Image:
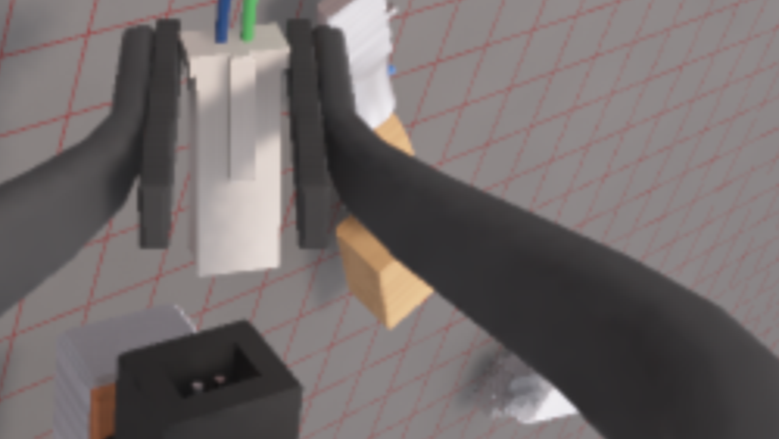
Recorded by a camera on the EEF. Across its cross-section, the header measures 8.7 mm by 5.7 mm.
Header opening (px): [209, 369]
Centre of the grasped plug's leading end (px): [233, 259]
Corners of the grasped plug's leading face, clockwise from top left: [189, 249], [267, 240], [279, 268], [198, 278]
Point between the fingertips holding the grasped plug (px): [233, 43]
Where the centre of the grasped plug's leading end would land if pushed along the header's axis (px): [226, 354]
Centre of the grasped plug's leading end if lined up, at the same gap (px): [216, 273]

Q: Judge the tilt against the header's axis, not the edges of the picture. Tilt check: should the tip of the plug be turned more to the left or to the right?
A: left

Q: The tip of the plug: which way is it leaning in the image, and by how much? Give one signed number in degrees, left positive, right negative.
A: -4°

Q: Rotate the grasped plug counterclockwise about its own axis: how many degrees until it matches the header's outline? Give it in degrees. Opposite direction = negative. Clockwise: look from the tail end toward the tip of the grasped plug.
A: 16

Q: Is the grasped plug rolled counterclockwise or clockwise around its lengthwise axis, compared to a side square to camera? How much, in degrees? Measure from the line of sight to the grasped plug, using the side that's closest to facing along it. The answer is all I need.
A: Counterclockwise, 12 deg

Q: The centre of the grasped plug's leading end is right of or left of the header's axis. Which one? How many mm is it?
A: Right, 2 mm

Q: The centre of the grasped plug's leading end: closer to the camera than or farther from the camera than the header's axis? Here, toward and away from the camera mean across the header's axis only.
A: Farther

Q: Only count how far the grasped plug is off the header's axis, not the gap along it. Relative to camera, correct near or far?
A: Near

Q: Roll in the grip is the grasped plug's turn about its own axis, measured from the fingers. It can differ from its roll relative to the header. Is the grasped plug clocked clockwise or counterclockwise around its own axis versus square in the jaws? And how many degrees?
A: Counterclockwise, 12 deg
